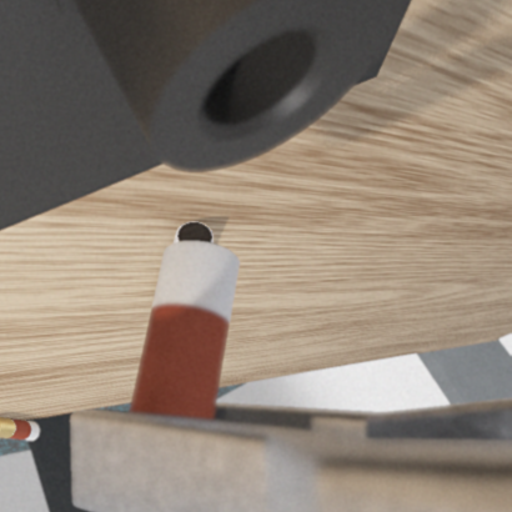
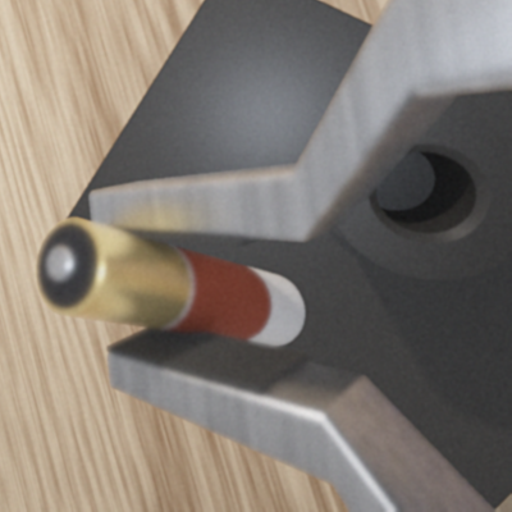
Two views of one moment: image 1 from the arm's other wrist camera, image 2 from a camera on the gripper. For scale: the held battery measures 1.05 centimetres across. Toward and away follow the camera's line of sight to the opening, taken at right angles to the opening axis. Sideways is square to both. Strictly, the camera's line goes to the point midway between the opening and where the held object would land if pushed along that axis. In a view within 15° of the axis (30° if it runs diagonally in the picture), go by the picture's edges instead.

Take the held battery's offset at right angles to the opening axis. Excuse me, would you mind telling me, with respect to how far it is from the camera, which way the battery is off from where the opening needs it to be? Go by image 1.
Too far from the camera
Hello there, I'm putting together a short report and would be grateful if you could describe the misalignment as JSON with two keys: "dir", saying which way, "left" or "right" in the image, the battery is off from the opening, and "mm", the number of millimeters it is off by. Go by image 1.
{"dir": "left", "mm": 15.4}
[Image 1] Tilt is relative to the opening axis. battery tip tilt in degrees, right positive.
31.4
